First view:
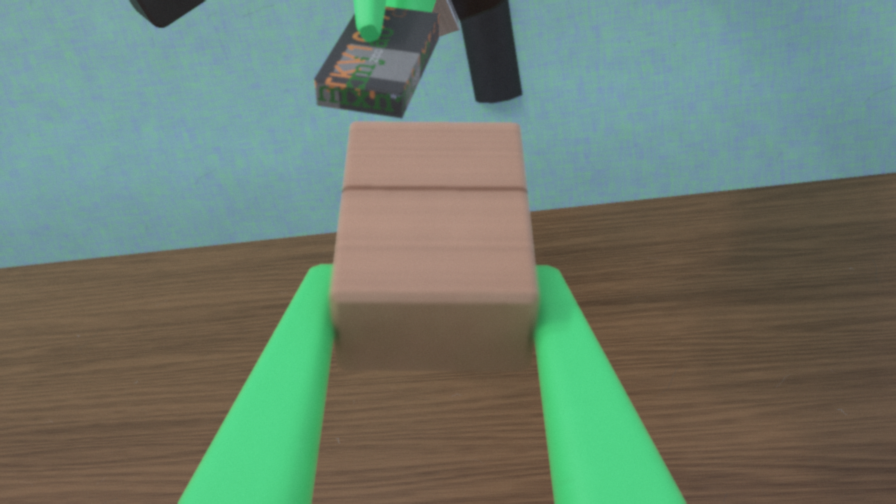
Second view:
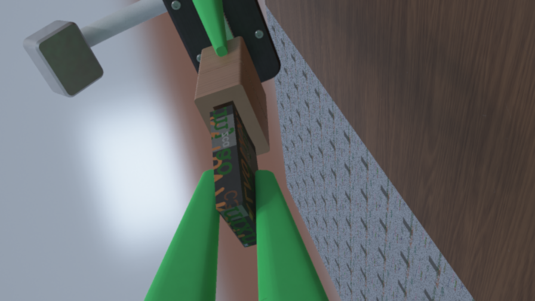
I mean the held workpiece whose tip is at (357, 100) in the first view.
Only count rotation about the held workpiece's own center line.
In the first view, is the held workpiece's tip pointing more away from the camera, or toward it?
Toward

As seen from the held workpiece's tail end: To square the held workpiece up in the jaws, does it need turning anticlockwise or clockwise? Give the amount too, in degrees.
21.5° clockwise

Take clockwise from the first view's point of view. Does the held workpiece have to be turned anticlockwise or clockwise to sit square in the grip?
Anticlockwise
